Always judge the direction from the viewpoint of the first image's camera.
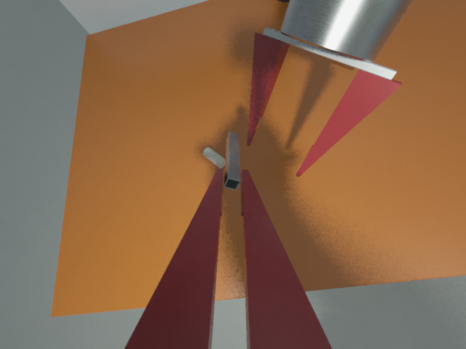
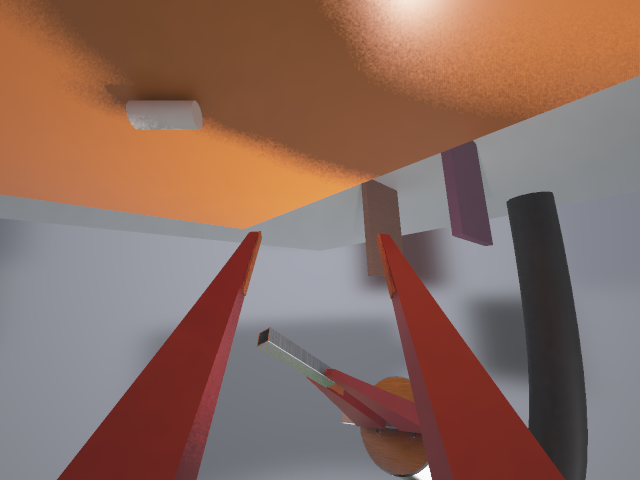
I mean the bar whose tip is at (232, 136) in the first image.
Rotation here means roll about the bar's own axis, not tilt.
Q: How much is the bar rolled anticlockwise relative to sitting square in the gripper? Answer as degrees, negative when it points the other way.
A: -17
